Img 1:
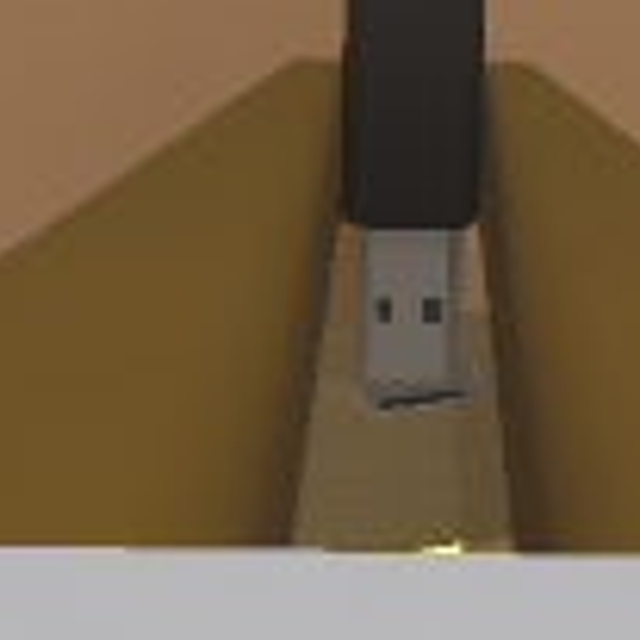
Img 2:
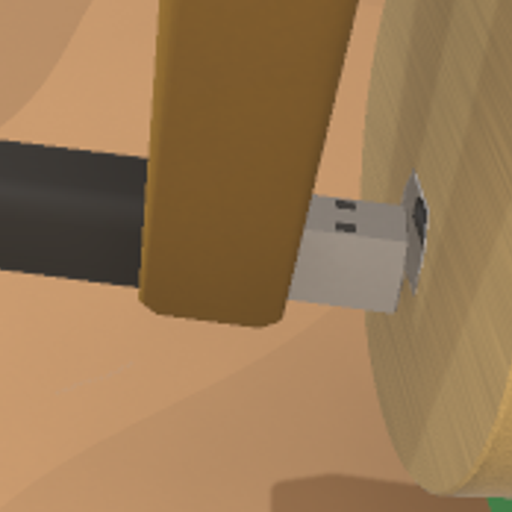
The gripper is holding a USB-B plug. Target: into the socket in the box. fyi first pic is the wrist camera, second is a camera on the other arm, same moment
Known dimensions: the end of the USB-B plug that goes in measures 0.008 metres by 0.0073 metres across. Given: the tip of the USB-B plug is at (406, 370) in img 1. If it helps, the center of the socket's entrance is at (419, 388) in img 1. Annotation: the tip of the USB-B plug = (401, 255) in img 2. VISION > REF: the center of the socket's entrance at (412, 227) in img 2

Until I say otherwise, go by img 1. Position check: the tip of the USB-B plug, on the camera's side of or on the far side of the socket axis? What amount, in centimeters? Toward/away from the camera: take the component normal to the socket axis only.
0.3 cm to the far side

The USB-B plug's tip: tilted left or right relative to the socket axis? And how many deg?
9° left

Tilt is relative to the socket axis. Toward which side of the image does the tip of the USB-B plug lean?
Left
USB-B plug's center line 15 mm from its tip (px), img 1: (410, 174)
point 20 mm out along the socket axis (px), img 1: (383, 126)
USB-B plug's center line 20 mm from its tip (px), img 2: (184, 228)
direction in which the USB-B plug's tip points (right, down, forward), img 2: [0.99, 0.12, -0.09]
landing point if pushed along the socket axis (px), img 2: (409, 256)
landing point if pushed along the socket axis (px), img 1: (407, 379)

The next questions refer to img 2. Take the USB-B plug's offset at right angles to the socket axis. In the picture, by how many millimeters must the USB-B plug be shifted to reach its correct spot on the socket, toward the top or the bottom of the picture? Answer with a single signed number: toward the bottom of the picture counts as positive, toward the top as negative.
-3 mm

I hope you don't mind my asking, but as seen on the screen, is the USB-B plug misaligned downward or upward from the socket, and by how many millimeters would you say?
Downward, 3 mm
